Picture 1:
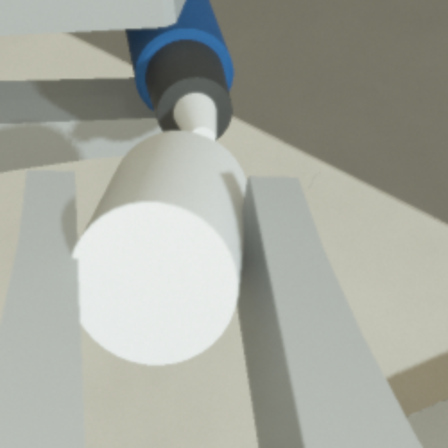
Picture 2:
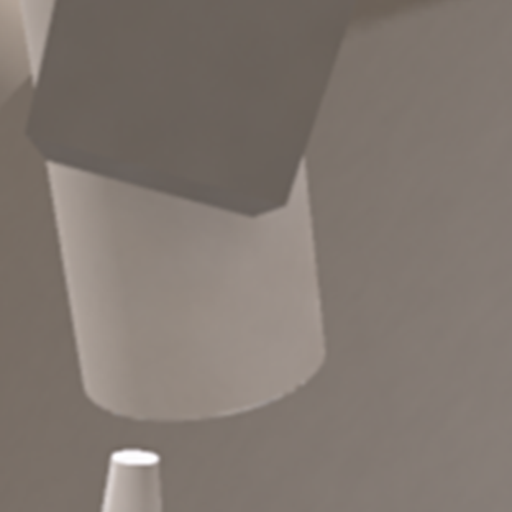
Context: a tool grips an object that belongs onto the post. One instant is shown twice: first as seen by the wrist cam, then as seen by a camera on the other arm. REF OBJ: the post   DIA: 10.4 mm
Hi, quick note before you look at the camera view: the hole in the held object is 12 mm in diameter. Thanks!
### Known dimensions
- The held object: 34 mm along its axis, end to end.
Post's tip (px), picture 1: (202, 139)
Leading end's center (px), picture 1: (179, 197)
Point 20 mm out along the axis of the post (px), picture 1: (222, 212)
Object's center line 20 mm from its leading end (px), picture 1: (164, 244)
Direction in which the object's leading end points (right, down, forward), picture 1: [0.20, -0.17, 0.96]
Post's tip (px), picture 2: (135, 457)
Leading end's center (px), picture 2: (204, 371)
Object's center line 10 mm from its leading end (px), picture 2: (184, 228)
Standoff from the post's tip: 6.9 mm
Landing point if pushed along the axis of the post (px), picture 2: (197, 473)
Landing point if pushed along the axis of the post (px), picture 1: (174, 172)
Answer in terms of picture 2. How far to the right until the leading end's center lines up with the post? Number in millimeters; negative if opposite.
-4.3
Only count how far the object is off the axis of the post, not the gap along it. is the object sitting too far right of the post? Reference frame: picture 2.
yes
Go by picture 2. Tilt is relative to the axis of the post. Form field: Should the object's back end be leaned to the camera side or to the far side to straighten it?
The back end should be leaned 10° to the far side.
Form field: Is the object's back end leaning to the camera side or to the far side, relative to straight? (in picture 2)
The back end leans 10° to the camera side.
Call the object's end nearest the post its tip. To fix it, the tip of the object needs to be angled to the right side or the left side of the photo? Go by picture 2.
It needs to be angled to the left side.
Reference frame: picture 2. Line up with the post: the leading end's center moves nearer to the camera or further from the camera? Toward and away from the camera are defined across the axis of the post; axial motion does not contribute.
Further
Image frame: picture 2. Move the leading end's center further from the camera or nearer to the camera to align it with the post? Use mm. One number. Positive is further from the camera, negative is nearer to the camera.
3.2
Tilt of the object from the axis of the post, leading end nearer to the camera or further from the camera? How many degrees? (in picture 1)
13° further
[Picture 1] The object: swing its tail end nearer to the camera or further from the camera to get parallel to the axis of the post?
Further
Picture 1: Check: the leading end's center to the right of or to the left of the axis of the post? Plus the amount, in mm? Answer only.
4.2 mm left
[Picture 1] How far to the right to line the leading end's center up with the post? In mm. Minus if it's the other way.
4.2
